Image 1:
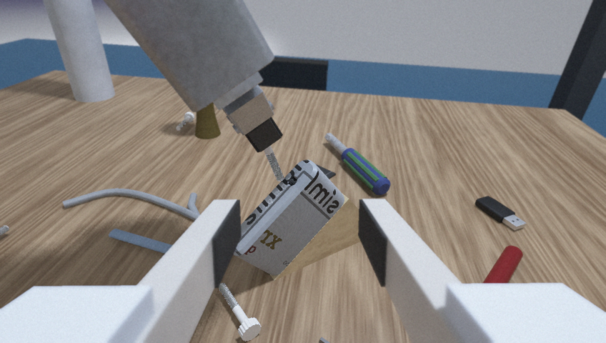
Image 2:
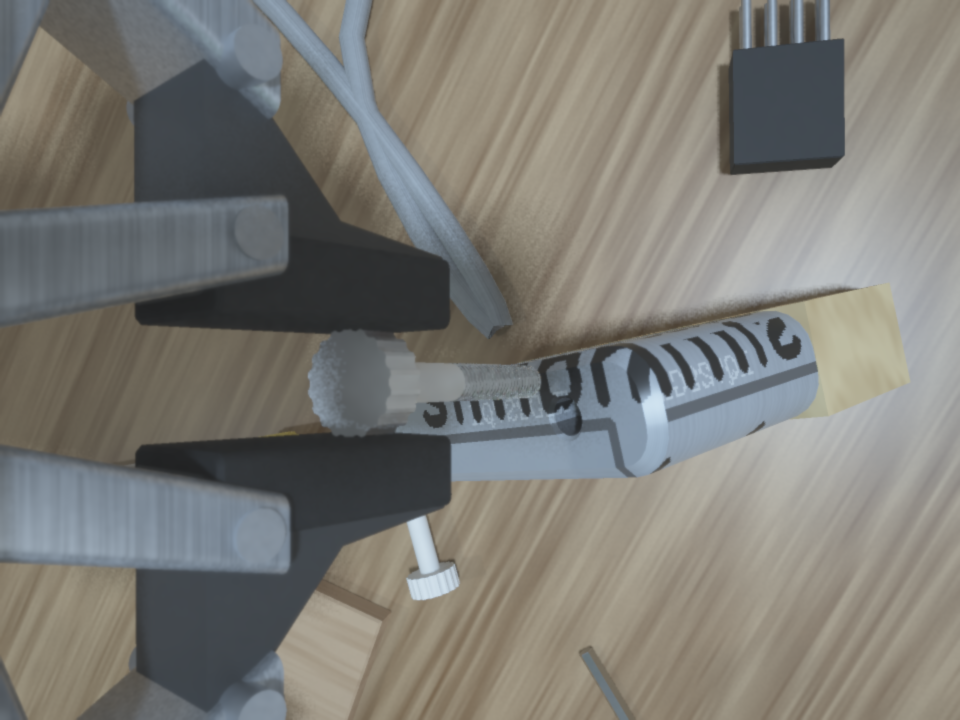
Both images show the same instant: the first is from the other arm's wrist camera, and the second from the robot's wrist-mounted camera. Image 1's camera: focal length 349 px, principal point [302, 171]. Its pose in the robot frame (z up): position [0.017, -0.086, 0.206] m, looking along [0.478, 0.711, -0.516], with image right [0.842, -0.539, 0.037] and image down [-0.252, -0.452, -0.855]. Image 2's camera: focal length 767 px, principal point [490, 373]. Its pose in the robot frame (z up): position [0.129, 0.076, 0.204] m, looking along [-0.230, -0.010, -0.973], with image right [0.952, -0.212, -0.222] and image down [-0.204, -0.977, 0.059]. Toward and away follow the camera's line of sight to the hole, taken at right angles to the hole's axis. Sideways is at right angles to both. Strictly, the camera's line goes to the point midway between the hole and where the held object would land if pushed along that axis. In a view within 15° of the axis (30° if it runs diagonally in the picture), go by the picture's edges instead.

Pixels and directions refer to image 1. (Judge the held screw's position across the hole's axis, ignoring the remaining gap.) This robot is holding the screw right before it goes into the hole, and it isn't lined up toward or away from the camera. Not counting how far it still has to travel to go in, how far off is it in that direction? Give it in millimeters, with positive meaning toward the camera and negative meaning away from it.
-6.4 mm

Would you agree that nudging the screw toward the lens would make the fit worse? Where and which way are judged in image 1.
No

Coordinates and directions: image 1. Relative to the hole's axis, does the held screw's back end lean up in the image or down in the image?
Up

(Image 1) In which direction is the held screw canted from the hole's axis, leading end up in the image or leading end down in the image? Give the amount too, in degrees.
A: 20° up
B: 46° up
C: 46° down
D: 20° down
D
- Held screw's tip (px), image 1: [280, 179]
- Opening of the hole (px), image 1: [292, 181]
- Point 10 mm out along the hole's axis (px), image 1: [283, 172]
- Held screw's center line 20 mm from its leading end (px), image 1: [269, 152]
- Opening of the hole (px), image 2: [565, 417]
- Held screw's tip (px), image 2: [527, 381]
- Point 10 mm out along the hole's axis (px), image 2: [514, 432]
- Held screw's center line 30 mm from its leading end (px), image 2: [401, 382]
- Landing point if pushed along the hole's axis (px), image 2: [538, 378]
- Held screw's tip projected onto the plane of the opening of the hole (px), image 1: [282, 180]
